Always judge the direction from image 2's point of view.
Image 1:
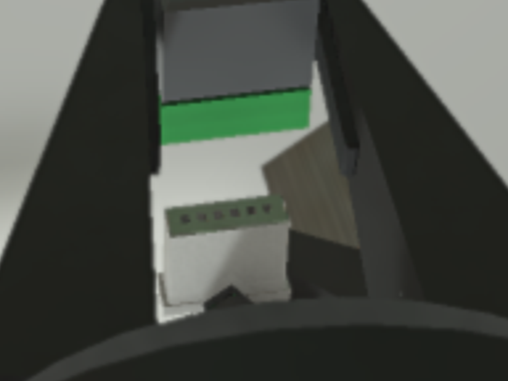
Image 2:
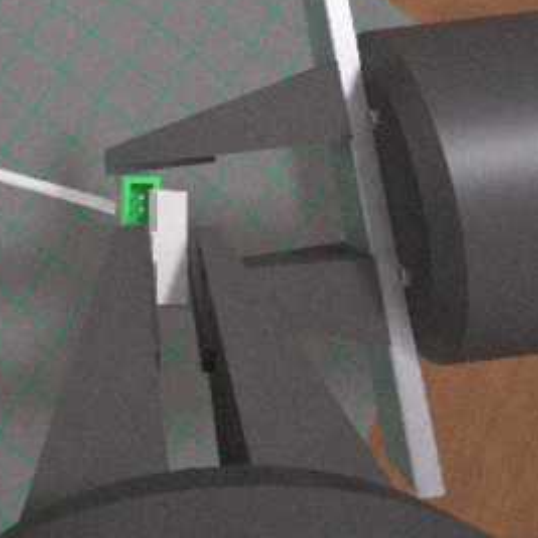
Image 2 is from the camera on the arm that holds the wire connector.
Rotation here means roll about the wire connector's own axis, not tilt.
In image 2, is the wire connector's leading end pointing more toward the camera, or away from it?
away

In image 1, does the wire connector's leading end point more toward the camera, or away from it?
toward

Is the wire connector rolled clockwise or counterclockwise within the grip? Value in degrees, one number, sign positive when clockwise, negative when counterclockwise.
0
